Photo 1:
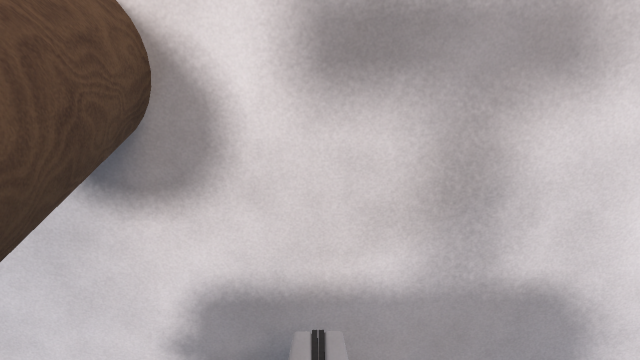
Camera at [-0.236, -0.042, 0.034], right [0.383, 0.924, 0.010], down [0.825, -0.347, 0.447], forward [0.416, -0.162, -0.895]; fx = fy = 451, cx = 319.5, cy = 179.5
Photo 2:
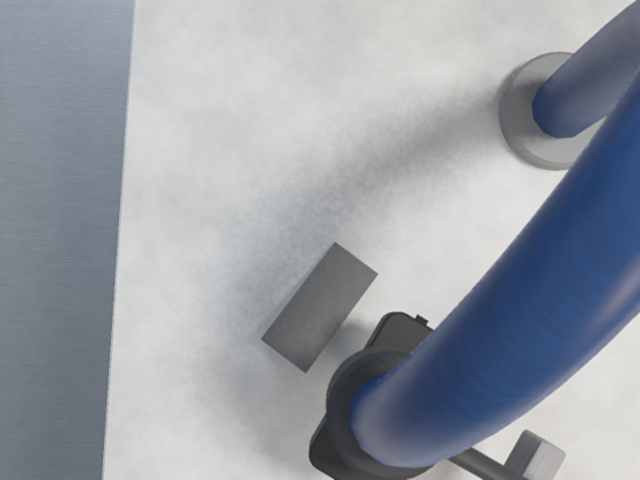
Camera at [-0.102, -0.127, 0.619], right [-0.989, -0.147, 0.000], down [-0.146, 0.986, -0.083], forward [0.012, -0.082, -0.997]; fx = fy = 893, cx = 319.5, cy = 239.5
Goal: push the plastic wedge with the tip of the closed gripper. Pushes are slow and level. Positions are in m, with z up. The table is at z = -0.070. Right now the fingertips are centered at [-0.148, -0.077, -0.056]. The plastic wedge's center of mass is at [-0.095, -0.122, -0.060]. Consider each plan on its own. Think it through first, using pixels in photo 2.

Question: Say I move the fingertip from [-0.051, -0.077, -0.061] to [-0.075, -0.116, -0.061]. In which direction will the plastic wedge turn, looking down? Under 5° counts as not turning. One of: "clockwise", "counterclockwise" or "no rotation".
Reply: Center of mass: [310, 319]
Path: [244, 370] to [284, 323]
Looking along the push, its line passes 0.014 m left of the center of mass.
Pushing on the left turns it clockwise.
Answer: clockwise

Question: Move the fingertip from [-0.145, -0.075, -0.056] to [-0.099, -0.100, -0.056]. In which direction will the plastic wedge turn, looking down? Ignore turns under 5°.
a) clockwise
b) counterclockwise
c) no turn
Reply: Center of mass: [310, 319]
Path: [366, 391] to [310, 349]
Looking along the push, its line passes 0.018 m left of the center of mass.
Pushing on the left turns it clockwise.
Answer: a
